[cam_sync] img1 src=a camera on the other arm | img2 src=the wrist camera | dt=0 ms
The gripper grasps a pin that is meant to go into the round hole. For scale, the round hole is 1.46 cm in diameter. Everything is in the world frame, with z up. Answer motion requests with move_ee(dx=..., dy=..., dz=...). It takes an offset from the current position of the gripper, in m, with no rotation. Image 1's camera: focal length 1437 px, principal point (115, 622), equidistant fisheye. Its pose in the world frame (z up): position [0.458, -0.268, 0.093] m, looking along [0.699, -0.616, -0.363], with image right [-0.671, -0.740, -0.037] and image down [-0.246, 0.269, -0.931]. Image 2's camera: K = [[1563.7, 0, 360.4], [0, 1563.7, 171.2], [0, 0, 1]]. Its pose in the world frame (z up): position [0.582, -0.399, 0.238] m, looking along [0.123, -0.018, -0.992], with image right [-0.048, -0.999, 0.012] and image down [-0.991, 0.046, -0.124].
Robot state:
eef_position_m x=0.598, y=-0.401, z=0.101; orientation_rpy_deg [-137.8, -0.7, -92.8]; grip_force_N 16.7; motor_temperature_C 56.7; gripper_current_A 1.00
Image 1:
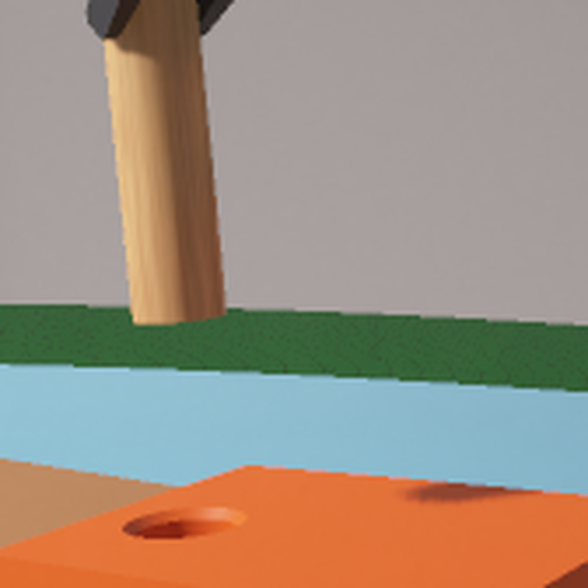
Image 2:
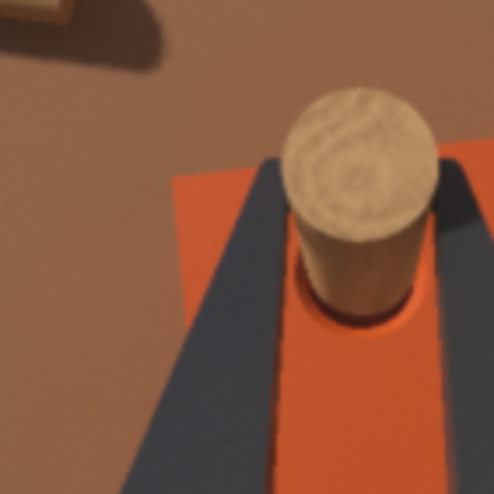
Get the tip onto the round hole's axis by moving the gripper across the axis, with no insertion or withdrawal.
move_ee(dx=0.003, dy=0.000, dz=0.000)
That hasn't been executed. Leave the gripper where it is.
move_ee(dx=0.000, dy=0.000, dz=0.000)
